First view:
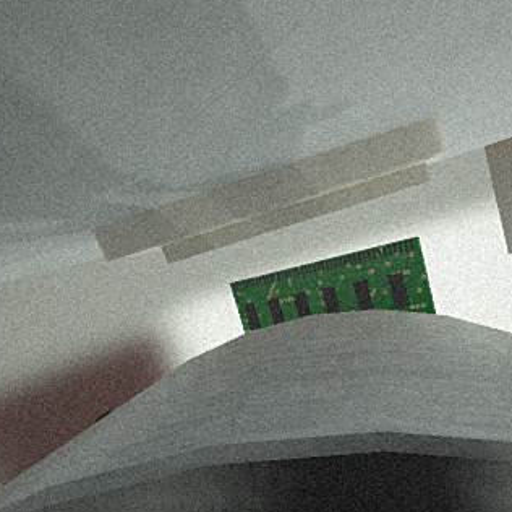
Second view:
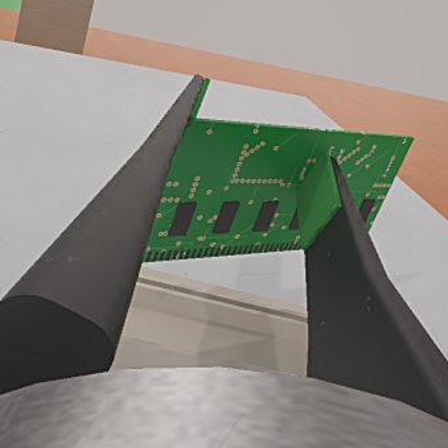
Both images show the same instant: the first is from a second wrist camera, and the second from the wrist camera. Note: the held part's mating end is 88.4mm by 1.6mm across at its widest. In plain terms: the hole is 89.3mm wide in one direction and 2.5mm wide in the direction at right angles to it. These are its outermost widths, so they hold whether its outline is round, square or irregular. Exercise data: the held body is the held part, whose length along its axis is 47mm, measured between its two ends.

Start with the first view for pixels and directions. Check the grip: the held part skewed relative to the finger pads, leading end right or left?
Left

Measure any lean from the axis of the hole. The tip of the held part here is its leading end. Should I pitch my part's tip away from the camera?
No.

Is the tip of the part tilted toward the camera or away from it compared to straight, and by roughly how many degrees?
Away from the camera, 5°

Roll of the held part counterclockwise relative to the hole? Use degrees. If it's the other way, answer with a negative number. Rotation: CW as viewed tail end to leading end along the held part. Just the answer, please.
30

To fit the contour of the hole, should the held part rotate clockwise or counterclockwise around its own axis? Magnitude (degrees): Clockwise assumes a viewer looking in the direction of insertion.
Clockwise, 30 degrees

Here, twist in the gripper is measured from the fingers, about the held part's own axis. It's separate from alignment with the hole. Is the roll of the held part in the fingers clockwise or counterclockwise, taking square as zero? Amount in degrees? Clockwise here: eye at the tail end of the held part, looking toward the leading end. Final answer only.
Counterclockwise, 30 degrees

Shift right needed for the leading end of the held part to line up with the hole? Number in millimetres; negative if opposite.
0.4

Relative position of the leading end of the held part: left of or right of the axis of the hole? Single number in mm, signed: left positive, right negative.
0.4

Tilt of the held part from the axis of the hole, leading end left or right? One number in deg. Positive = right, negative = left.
4

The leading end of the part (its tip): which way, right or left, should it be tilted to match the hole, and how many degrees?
Left, 4°

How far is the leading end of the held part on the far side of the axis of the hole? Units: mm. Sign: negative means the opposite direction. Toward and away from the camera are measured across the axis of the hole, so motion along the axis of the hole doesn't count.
8.4

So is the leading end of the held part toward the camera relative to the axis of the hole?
No
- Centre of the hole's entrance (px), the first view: [297, 222]
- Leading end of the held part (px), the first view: [310, 262]
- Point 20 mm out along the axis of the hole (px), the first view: [317, 278]
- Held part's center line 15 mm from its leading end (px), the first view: [321, 302]
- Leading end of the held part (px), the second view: [262, 251]
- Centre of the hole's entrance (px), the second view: [244, 305]
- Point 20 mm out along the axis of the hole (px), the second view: [261, 250]
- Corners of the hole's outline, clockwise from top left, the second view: [110, 270], [372, 333], [374, 338], [107, 274]
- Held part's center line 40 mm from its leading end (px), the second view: [306, 147]
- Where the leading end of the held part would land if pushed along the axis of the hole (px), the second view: [250, 289]
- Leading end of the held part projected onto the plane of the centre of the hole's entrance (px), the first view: [296, 223]

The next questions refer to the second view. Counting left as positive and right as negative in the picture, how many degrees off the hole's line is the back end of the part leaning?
-4°
